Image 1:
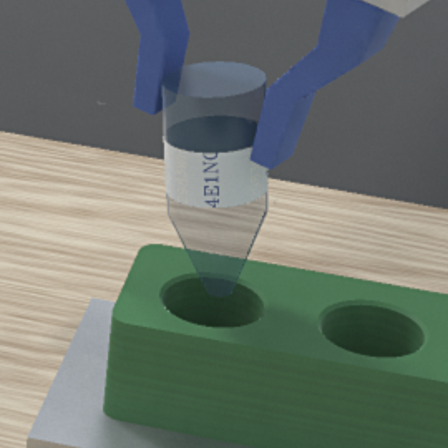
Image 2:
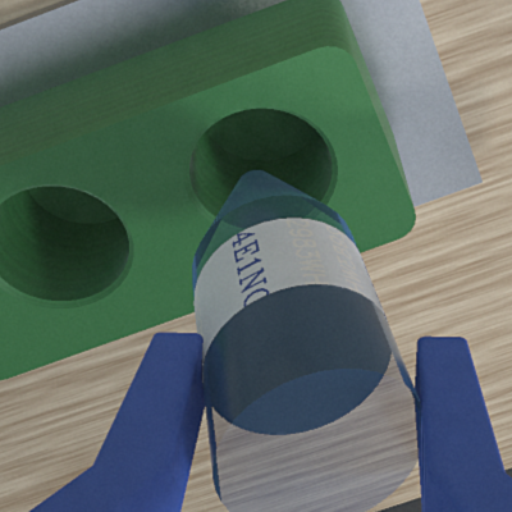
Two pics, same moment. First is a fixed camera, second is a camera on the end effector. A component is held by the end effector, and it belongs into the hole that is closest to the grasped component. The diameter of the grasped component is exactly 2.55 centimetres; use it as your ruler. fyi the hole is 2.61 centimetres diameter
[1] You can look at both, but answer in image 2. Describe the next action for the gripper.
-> Swing the component's back end 9 degrees to the left, pivoting on its tip. Shift the component 1 mm to the right and 1 mm nearer to the camera. Then push it straight in.
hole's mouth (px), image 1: x=213, y=299
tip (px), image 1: x=219, y=291
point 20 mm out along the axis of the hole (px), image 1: x=221, y=231
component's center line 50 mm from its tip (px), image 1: x=214, y=109
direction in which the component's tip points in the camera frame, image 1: [0.09, 0.91, 0.42]
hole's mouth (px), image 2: x=261, y=174
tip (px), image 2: x=255, y=185
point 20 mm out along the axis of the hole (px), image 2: x=260, y=241
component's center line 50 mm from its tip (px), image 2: x=309, y=400
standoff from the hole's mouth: 3 mm
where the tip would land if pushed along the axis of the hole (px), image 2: x=255, y=177
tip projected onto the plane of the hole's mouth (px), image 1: x=218, y=299
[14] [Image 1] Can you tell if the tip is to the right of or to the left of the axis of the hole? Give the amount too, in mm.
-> right, 1 mm
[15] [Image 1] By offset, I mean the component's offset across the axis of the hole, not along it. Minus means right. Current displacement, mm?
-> -1 mm
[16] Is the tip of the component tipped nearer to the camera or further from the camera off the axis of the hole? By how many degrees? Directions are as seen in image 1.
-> nearer, 4 degrees
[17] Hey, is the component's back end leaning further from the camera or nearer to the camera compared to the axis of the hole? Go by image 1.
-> further
